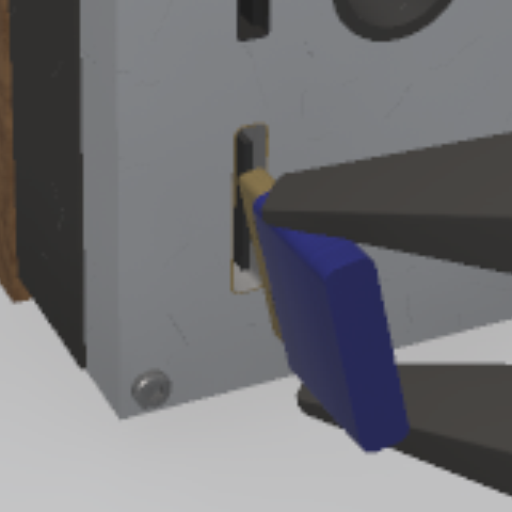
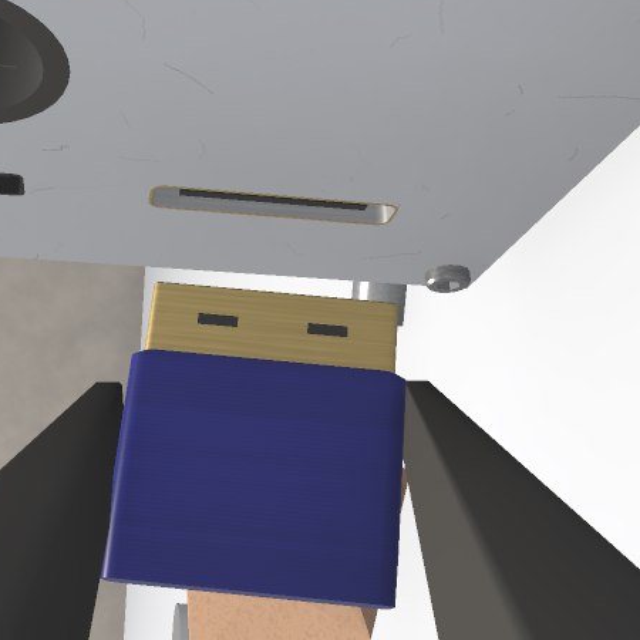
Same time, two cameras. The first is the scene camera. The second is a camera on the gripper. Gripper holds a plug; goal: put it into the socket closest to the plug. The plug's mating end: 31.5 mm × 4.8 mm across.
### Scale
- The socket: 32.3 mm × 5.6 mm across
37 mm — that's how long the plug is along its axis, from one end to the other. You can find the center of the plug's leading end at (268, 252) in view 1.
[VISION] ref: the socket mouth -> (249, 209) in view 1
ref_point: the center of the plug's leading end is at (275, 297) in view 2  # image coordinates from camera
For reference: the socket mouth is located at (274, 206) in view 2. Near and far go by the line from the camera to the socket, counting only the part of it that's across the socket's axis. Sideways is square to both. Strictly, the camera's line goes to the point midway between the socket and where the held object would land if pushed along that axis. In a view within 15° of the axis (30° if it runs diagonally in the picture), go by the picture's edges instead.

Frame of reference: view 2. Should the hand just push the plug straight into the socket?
Not yet. Tilt the plug's rear end 6° right, pivoting on its leading end. Roll it 11° clockwise, as seen from its rear end. Shift the plug 2.2 mm closer to the camera. Then guide it straight in.
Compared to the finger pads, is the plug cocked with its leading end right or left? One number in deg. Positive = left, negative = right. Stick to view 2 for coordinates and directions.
-6
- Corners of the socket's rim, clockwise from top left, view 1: (235, 129), (266, 122), (262, 286), (232, 294)
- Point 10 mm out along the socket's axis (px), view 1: (275, 240)
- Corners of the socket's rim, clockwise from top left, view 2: (153, 186), (398, 206), (385, 224), (150, 205)
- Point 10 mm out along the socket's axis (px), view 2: (275, 276)
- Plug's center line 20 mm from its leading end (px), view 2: (260, 450)
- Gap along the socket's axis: 12.2 mm
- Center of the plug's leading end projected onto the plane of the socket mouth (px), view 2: (274, 213)
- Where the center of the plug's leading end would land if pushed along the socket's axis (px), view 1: (237, 215)
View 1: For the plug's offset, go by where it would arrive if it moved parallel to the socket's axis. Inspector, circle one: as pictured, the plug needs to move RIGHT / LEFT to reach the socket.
Right
